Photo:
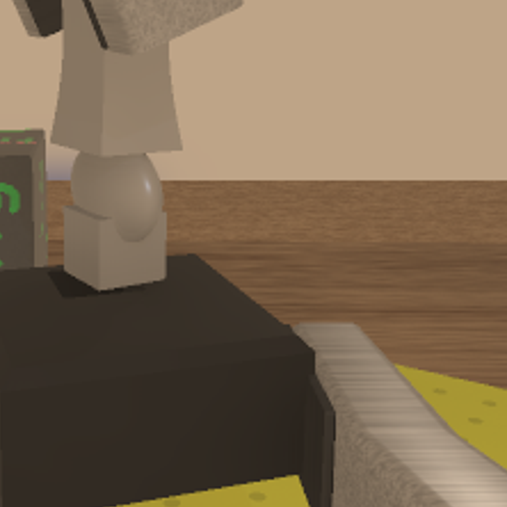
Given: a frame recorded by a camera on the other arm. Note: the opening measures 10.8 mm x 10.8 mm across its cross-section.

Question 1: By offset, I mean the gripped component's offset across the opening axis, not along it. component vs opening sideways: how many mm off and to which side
2.5 mm, right
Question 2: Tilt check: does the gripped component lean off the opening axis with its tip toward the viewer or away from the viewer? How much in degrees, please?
2 degrees toward
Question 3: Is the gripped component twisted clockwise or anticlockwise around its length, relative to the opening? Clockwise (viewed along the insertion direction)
Anticlockwise
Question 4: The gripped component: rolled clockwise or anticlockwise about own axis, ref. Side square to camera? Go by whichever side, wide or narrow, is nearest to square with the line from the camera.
Anticlockwise
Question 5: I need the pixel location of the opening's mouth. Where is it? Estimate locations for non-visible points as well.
[94, 280]
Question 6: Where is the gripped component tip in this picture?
[113, 275]
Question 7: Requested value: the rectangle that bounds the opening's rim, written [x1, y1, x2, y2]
[46, 264, 146, 298]
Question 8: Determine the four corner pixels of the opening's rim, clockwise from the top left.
[46, 271], [122, 264], [146, 290], [63, 298]
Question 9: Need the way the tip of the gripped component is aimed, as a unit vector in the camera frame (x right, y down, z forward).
[-0.01, 0.99, 0.14]
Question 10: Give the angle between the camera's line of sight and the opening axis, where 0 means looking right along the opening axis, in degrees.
71
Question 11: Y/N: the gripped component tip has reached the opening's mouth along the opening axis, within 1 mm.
Yes
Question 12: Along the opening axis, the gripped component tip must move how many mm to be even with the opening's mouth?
0.4 mm
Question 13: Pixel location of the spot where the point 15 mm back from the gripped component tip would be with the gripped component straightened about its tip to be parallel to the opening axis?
[114, 164]
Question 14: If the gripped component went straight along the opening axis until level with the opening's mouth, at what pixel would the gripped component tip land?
[113, 278]
